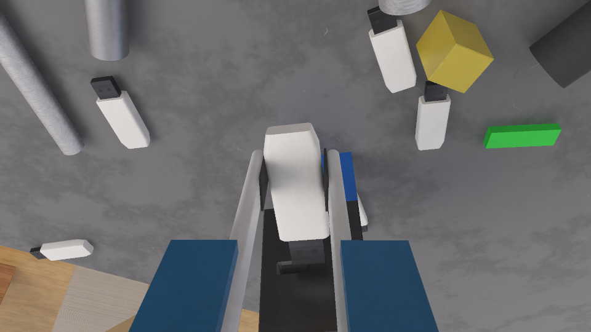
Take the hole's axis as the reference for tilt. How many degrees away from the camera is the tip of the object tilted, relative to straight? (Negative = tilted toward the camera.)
-20.5°
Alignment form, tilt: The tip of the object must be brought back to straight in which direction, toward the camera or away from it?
The tip must be brought back 20.5° away from the camera.
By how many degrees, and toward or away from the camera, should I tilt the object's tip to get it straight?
20.5 degrees, away from the camera.
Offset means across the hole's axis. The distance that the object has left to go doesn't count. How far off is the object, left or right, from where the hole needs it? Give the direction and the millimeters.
6.1 mm right
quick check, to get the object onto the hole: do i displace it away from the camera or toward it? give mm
away from the camera, 1.6 mm
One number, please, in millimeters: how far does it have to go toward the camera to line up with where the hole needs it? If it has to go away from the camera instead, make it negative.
-1.6 mm
